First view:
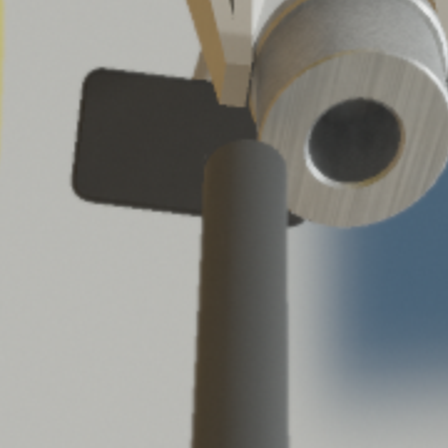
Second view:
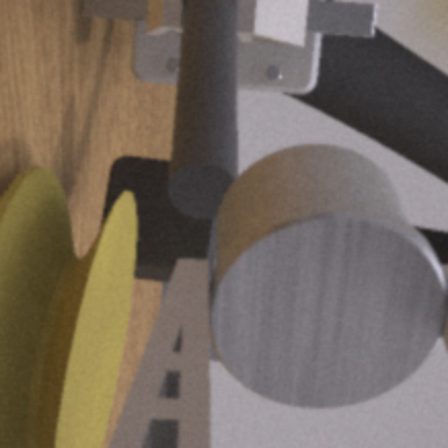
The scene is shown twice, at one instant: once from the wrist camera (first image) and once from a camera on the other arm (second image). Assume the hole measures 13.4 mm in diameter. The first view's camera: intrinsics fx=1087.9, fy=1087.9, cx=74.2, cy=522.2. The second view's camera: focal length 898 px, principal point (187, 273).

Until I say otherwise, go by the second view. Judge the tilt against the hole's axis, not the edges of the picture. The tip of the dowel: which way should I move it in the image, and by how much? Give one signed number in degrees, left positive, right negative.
-3°

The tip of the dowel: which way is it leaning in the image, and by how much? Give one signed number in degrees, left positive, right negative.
3°

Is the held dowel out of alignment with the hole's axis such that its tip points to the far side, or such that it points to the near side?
far side

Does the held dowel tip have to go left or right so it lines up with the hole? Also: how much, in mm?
16.3 mm right

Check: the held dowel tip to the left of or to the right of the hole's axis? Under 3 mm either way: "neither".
left
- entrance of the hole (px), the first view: (354, 145)
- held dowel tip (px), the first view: (245, 173)
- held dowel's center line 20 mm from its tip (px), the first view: (243, 276)
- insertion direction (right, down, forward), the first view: [0.11, -0.74, 0.67]
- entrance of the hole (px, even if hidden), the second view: (308, 227)
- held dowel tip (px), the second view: (202, 191)
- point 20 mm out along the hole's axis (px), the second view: (297, 170)
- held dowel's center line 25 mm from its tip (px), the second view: (206, 108)
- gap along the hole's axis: 11.9 mm
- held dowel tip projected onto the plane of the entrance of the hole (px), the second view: (202, 227)
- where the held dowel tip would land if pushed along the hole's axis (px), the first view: (245, 132)

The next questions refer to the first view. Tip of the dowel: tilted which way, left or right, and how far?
2° to the right

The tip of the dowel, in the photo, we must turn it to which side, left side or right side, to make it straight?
left
